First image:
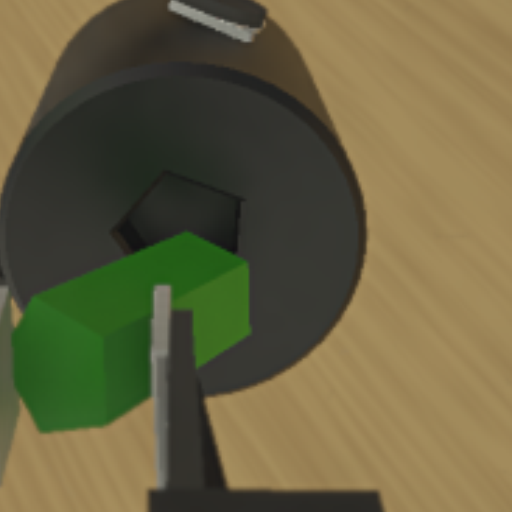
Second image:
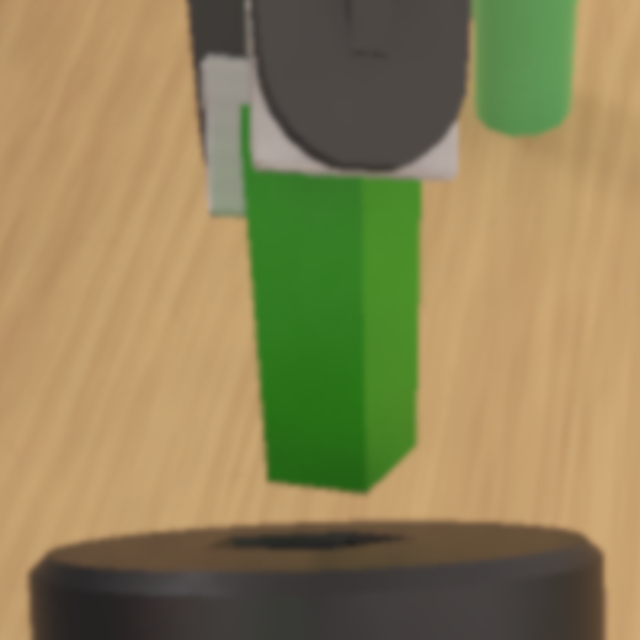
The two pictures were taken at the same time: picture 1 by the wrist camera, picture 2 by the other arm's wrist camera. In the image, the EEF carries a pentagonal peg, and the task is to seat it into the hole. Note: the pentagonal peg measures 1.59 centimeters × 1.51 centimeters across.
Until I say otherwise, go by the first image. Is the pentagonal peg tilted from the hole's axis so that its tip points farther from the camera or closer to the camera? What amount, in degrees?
farther, 11°
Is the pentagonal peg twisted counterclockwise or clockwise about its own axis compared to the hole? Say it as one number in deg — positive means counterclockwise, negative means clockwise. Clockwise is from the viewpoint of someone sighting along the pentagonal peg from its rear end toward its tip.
8
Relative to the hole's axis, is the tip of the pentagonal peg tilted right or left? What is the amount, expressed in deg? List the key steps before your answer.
Tip at (204, 290)
30 mm back along its center line: (68, 362)
If it were straight, that would be at (211, 427)
The difference has a component of 142.4 px left
At about 9.13 px/mm, that's 142.4 / 9.13 = 15.6 mm
Its rear end leans asin(15.6 / 30) = 31° that way, so its tip points right
Answer: right, 31°
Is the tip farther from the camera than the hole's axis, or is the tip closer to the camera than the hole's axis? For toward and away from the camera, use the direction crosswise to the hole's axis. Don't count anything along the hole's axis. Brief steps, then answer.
The first image: tip at (204, 290), hole at (184, 236)
The second image: tip at (333, 450), hole at (305, 540)
Let g be the gap along the axis, d the offset away from the first image's camera, and s the offset to the right in the first image
s ≈ 2.7 mm
In the first image it looks 7.2 mm out along the axis: 0.43 g + 0.9 d - 0.02 s = 7.2
In the second image it looks 8.8 mm out along the axis: 1.0 g + 0.02 d + 0.08 s = 8.8
Solving: g = 8.5 mm, d = 4.0 mm
Answer: farther
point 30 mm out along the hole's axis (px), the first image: (184, 351)
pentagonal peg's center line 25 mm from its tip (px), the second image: (325, 208)
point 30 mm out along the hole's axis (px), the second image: (295, 224)
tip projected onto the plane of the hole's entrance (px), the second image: (336, 536)
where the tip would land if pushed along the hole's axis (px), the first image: (203, 261)
